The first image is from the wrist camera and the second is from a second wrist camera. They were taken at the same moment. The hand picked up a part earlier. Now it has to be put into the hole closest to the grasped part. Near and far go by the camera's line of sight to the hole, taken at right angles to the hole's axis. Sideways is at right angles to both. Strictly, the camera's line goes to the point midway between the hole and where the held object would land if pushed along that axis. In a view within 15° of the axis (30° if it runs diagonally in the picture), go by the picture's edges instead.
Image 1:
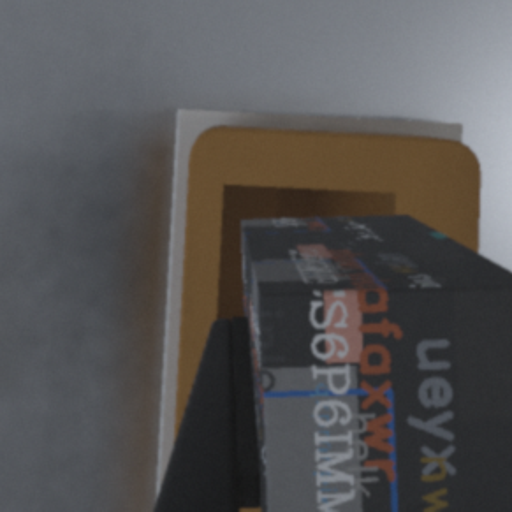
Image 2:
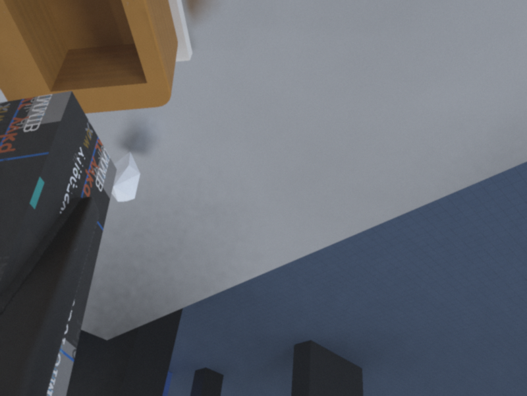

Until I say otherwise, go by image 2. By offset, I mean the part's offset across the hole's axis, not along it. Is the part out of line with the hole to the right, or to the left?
right

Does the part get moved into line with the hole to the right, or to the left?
left

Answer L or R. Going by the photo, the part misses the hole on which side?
R

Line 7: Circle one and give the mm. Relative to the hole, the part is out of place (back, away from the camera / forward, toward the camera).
Back, away from the camera, 1.5 mm

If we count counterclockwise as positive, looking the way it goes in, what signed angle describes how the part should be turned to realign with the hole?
-4.7°

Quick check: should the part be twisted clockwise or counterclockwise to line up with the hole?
clockwise

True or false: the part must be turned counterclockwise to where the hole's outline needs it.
False
